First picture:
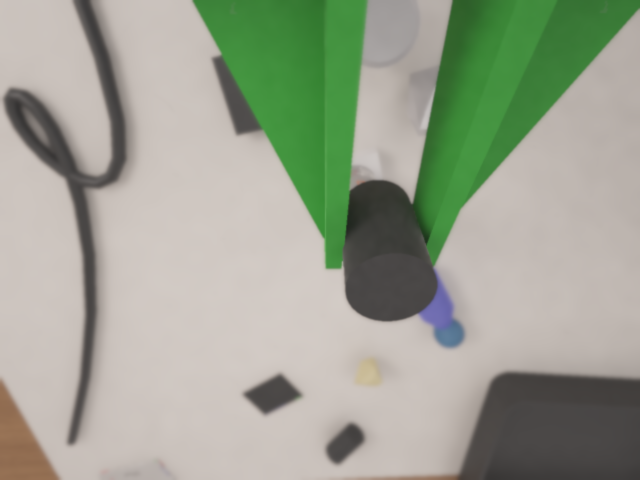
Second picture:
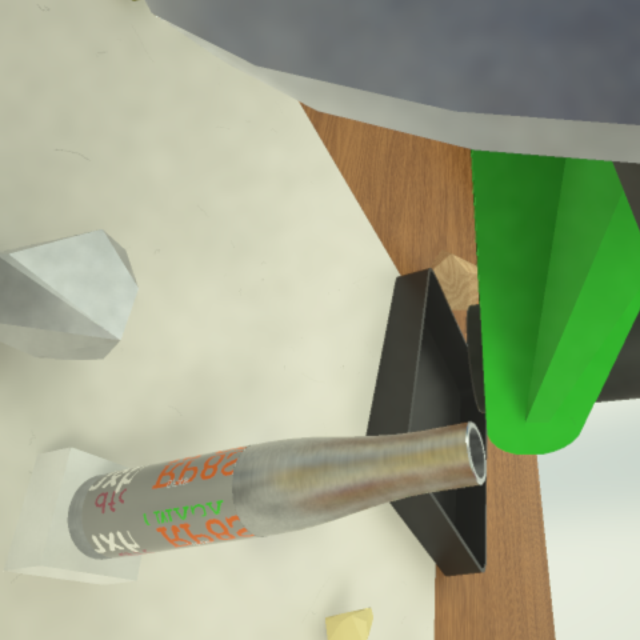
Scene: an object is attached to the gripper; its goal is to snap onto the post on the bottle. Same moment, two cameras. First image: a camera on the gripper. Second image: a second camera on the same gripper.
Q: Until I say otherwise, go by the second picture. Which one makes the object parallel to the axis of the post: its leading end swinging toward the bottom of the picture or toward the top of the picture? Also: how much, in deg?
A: down, 5°
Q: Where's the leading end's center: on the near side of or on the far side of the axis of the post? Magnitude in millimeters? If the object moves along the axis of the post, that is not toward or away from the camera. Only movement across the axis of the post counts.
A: near side, 23.8 mm
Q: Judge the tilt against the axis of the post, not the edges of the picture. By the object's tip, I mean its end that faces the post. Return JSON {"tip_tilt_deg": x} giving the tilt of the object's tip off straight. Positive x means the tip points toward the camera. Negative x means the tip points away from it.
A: {"tip_tilt_deg": 7}
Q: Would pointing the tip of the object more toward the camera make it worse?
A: Yes
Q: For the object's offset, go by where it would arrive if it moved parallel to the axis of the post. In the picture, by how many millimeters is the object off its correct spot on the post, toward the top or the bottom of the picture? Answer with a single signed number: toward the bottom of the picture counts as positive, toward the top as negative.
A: -14.7 mm
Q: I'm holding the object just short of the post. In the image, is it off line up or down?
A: up
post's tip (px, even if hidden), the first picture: [378, 293]
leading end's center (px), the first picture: [375, 210]
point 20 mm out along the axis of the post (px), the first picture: [388, 344]
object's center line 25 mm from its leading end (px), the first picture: [390, 288]
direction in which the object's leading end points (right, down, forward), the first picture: [0.01, -0.57, 0.82]
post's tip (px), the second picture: [477, 452]
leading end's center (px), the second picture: [475, 359]
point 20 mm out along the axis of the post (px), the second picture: [587, 433]
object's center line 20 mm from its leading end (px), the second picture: [619, 343]
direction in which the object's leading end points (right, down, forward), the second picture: [-0.98, 0.11, 0.17]
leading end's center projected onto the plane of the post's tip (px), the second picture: [419, 371]
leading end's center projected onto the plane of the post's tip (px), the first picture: [371, 196]
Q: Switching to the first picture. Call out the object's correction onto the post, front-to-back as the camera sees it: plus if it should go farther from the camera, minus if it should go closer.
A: +27.7 mm
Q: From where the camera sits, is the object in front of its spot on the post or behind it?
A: in front
